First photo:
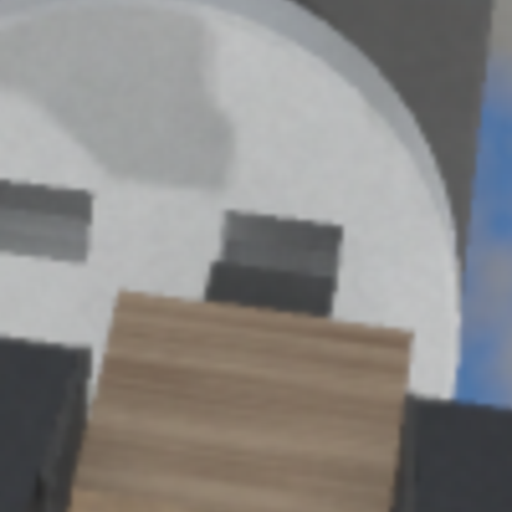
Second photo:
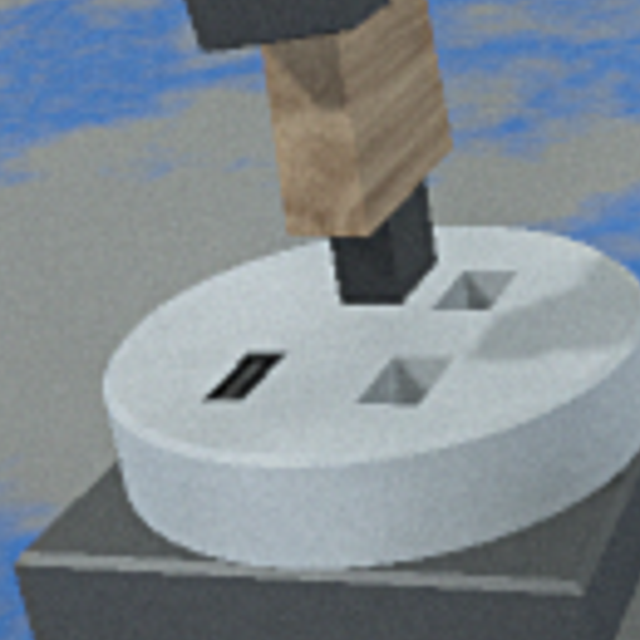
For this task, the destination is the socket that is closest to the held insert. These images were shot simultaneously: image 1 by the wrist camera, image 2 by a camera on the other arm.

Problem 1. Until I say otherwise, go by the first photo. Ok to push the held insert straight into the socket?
Yes. It's lined up and straight, so guide it straight in.
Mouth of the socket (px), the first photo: [279, 254]
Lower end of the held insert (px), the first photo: [270, 304]
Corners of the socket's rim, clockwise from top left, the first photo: [223, 209], [343, 225], [335, 299], [215, 282]
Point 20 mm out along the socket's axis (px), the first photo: [262, 345]
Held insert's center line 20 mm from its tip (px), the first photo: [251, 407]
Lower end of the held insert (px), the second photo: [390, 284]
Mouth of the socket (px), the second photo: [405, 380]
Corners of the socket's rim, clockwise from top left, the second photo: [393, 355], [454, 357], [418, 405], [354, 403]
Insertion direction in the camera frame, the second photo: [0.08, 0.92, 0.40]
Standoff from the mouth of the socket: 11.6 mm
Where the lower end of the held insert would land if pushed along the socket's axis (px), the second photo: [405, 380]
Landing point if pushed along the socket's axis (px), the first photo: [279, 254]
